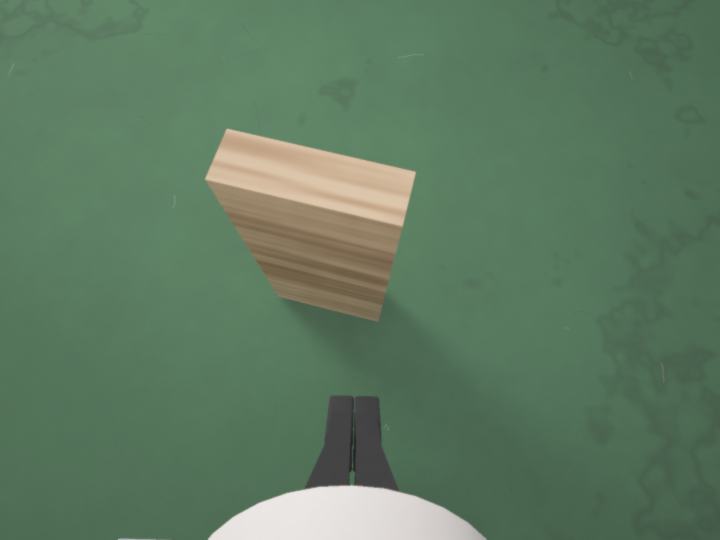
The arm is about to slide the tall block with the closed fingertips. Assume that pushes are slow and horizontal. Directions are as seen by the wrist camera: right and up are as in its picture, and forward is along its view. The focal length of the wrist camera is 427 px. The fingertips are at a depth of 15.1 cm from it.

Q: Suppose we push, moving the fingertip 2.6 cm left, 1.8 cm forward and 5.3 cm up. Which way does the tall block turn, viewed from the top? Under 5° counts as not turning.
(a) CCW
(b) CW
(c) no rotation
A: b

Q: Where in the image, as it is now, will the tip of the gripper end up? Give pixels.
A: [287, 264]

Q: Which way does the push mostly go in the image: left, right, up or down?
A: up
